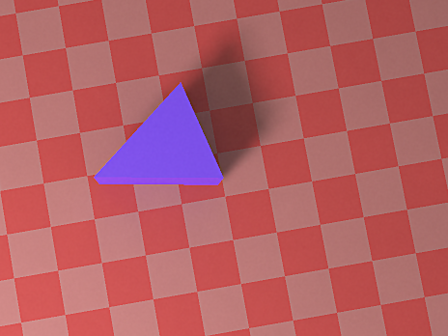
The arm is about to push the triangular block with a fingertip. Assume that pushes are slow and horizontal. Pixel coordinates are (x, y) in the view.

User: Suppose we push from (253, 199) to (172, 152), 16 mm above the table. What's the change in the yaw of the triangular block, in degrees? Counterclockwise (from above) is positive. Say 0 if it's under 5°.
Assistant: 0
